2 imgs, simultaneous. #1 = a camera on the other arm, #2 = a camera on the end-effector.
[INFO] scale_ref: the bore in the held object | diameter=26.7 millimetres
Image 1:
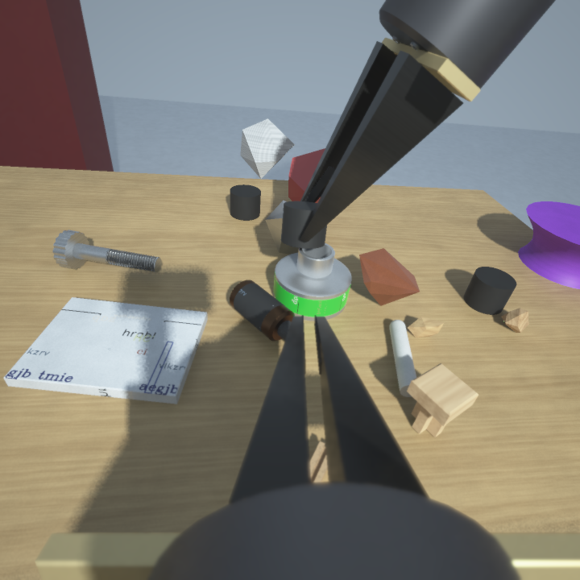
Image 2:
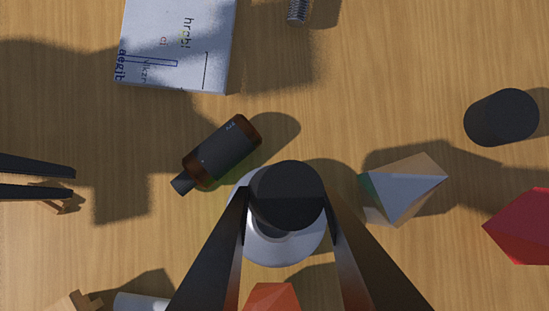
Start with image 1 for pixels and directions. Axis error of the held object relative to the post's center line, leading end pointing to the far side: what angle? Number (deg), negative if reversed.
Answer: -14

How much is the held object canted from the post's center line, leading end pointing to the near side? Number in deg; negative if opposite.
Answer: 14

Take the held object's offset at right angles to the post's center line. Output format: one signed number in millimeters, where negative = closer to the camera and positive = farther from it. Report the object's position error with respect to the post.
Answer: -1.6

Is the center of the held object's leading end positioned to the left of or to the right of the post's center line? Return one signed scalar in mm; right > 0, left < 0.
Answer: -10.7
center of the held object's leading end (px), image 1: [302, 242]
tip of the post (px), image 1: [317, 249]
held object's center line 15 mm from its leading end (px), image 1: [305, 220]
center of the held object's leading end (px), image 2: [276, 195]
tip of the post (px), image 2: [276, 217]
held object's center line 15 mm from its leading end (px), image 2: [285, 195]
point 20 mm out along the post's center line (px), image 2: [277, 218]
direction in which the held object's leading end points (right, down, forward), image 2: [-0.25, 0.09, 0.96]
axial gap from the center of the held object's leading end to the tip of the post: 5.6 mm
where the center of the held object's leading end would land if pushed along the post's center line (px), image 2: [276, 195]
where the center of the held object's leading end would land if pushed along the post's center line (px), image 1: [301, 249]

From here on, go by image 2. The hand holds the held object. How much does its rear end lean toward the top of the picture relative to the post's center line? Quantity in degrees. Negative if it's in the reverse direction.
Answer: 0
